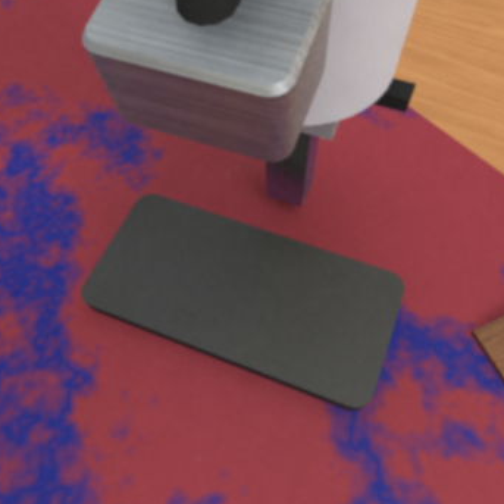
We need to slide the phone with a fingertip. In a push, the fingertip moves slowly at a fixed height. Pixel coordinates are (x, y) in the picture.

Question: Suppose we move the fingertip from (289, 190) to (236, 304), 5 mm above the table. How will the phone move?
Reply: It slides along with almost no turn.
